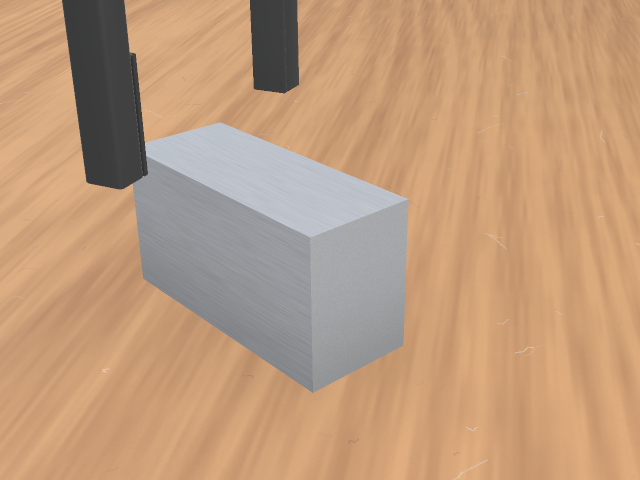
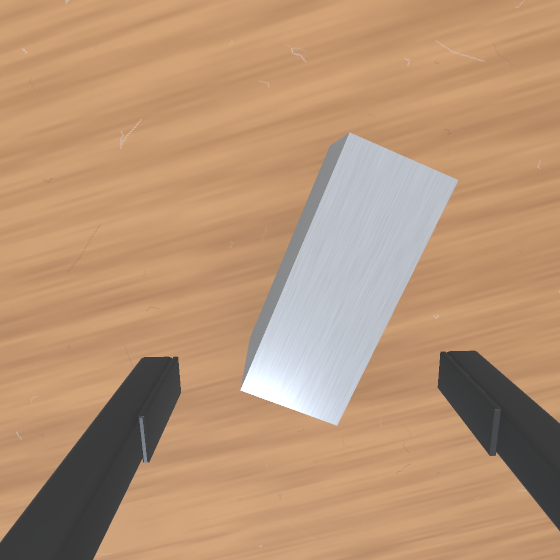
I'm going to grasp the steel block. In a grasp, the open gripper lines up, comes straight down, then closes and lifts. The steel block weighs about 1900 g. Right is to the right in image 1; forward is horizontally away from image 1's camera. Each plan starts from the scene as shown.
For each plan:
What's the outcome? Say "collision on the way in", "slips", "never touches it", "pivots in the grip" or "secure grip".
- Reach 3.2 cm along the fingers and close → pivots in the grip
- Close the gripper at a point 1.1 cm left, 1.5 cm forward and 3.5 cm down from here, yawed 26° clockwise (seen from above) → pivots in the grip
